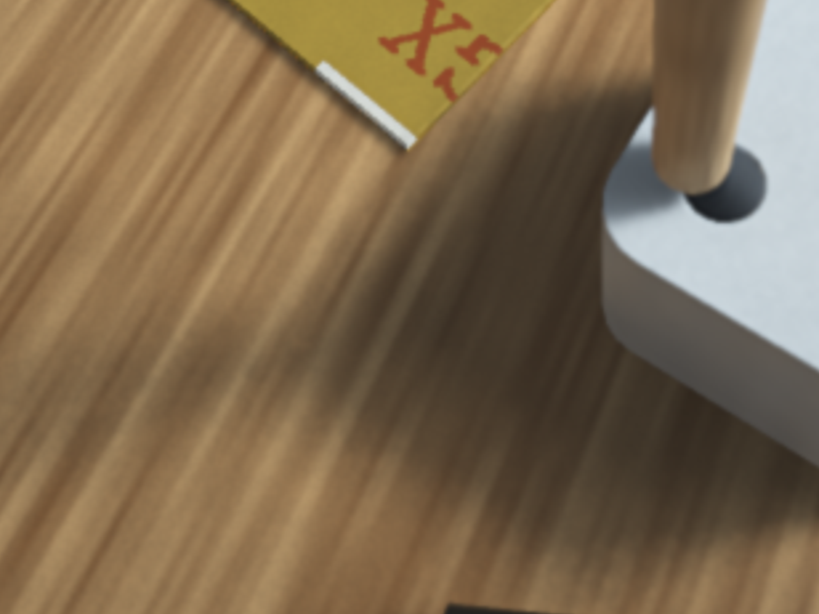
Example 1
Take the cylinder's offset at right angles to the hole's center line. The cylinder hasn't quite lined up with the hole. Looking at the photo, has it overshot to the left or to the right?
It has overshot to the left.
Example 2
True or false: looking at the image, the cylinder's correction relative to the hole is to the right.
True
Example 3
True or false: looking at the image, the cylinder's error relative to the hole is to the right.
False
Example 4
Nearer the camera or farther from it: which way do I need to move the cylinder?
Nearer the camera.
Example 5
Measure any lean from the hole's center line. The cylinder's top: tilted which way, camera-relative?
Toward the camera.
